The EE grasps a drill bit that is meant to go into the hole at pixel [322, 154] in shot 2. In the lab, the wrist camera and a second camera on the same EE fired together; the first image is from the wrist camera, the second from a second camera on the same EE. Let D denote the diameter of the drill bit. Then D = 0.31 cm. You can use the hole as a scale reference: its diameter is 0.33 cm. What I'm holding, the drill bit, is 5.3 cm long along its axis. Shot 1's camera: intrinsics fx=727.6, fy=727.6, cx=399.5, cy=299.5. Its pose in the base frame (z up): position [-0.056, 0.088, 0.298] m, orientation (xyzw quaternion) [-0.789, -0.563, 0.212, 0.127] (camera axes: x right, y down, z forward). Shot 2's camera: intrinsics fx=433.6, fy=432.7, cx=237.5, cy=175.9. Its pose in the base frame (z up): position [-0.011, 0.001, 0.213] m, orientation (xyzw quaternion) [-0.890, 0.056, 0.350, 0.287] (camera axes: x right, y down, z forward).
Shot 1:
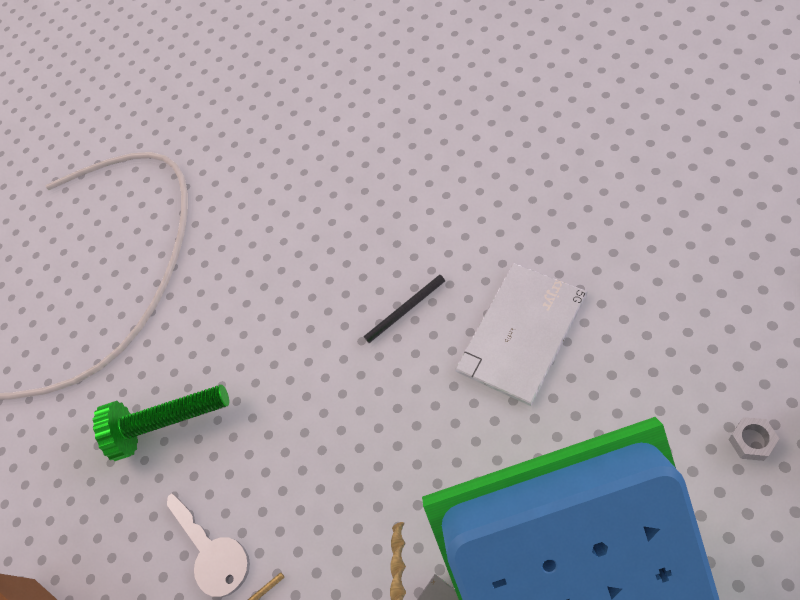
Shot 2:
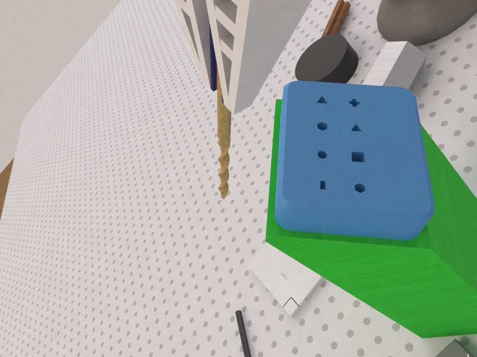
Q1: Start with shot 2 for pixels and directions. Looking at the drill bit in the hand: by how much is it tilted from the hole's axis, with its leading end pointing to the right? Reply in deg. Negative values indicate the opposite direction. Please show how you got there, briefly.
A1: Leading end at [223, 194]
30 mm back along its center line: [224, 133]
If it were straight, that would be at [218, 127]
The difference has a component of 7.0 px to the right
At about 4.28 px/mm, that's 7.0 / 4.28 = 1.6 mm
Its rear end leans asin(1.6 / 30) = 3° that way, so its leading end points to the left
So: -3
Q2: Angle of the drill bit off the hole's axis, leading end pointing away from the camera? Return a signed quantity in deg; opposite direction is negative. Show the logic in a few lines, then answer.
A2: Leading end at [223, 194]
30 mm back along its center line: [224, 133]
If it were straight, that would be at [218, 127]
The difference has a component of 5.4 px nearer to the camera
At about 3.39 px/mm, that's 5.4 / 3.39 = 1.6 mm
Its rear end leans asin(1.6 / 30) = 3° that way, so its leading end points further from the camera
So: 3
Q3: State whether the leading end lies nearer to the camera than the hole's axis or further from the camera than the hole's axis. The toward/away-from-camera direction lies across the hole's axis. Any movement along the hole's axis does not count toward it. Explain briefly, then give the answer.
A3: Shot 2: leading end at [223, 194], hole at [322, 154]
Shot 1: leading end at [398, 525], hole at [549, 566]
Let g be the gap along the axis, d the offset away from shot 2's camera, and s the offset to the right in shot 2
s ≈ -29.8 mm
In shot 2 it looks -17.9 mm out along the axis: 0.61 g + 0.78 d + 0.12 s = -17.9
In shot 1 it looks -26.7 mm across the axis (right is positive): 1.0 d - 0.1 s = -26.7
Solving: g = 14.5 mm, d = -29.7 mm
So: Nearer
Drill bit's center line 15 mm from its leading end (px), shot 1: [398, 569]
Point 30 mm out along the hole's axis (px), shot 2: [338, 93]
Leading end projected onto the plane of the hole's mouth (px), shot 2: [224, 218]
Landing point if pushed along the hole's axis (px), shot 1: [396, 493]
